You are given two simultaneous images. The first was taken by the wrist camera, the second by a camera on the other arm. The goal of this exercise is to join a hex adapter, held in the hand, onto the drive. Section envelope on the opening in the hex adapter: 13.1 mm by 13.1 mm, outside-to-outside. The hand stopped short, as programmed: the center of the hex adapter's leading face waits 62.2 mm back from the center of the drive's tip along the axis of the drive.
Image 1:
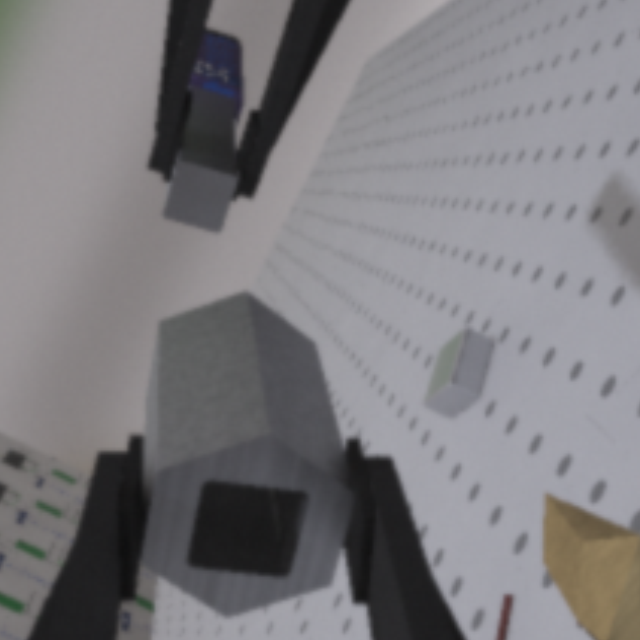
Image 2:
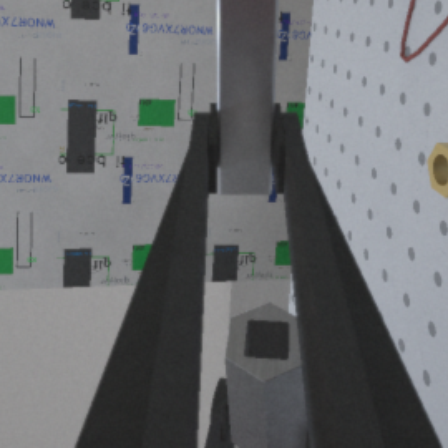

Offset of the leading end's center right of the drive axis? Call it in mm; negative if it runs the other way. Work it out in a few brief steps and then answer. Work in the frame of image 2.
Leading end at (267, 339), drive at (244, 178)
Gap along the axis ≈ 62.2 mm
Pushed straight on, it lands at (274, 167)
Its miss has a component of 29.3 px right
Scale that way ≈ 4.01 px/mm
Offset = 29.3 / 4.01 = 7.3 mm
So: +7.3
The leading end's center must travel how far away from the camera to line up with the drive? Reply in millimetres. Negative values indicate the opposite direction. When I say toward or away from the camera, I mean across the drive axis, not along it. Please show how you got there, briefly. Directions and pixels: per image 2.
Image 2: leading end at (267, 339), drive at (244, 178)
Image 1: leading end at (229, 371), drive at (199, 197)
Let g be the gap along the axis, d the offset away from image 2's camera, and s the offset to the right in image 2
s ≈ 7.3 mm
In image 2 it looks 46.8 mm out along the axis: 0.8 g - 0.6 d + 0.02 s = 46.8
In image 1 it looks 25.9 mm out along the axis: 0.32 g + 0.93 d + 0.15 s = 25.9
Solving: g = 62.3 mm, d = 5.3 mm
So: -5.3
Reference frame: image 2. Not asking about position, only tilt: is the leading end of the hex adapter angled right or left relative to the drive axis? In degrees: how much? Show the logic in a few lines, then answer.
Leading end at (267, 339)
30 mm back along its center line: (269, 404)
If it were straight, that would be at (264, 404)
The difference has a component of 5.0 px right
At about 3.13 px/mm, that's 5.0 / 3.13 = 1.6 mm
Its back end leans asin(1.6 / 30) = 3° that way, so its leading end points left
So: Left, 3 deg
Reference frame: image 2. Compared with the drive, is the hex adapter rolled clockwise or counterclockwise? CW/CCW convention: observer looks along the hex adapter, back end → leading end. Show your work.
Across its leading end, its midline runs from (227, 336) to (308, 341)
Matched to the drive, that would run from (227, 340) to (307, 337)
So it's rolled about 7° counterclockwise
So: Counterclockwise
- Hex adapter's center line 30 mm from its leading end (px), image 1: (242, 484)
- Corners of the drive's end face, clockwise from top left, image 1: (178, 159), (238, 177), (220, 234), (161, 217)
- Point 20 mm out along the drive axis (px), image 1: (197, 232)
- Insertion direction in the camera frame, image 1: [0.01, -0.45, 0.89]
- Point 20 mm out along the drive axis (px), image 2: (243, 241)
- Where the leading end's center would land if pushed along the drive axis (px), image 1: (229, 227)
